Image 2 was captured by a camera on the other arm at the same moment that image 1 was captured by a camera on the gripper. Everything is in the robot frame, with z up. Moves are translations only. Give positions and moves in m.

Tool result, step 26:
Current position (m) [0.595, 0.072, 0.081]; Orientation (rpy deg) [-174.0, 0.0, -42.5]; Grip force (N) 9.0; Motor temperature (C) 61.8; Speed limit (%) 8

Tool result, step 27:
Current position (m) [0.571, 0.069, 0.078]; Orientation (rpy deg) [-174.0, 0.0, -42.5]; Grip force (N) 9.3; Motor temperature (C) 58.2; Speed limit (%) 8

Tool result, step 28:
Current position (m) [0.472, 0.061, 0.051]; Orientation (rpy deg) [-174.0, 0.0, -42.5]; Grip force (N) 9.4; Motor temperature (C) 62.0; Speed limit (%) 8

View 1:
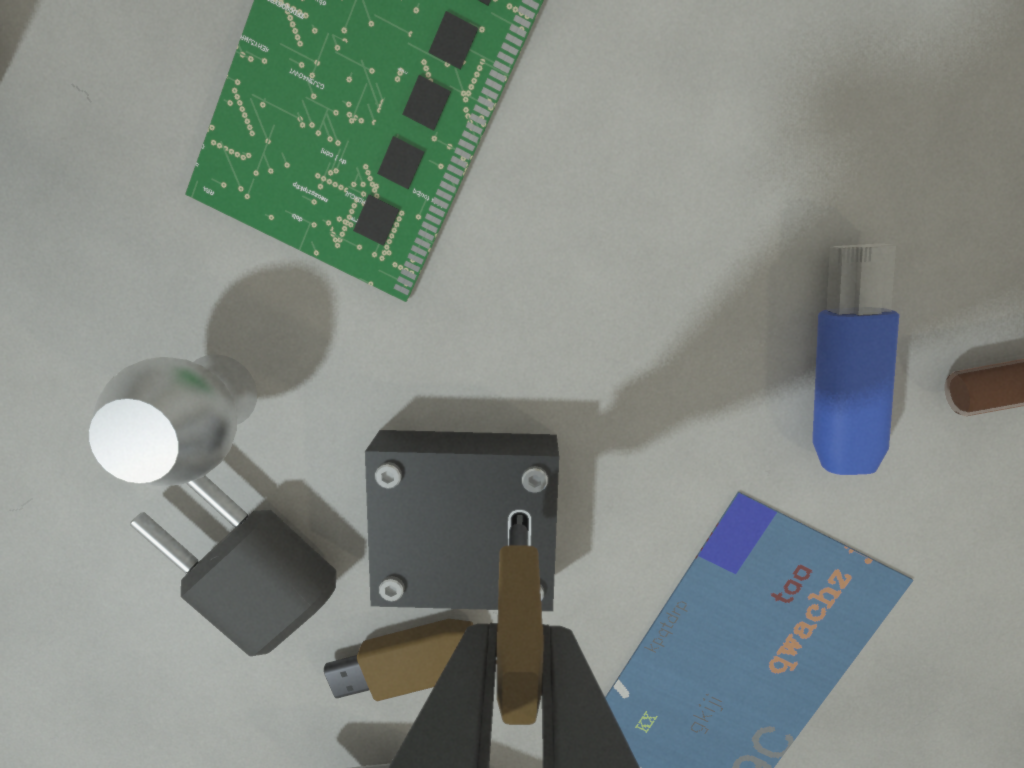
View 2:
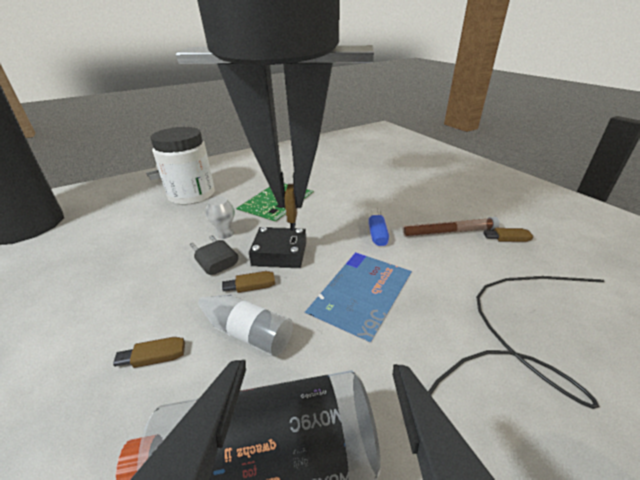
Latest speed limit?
8%
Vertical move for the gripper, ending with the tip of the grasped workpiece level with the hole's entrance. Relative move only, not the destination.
[0.000, 0.000, -0.011]
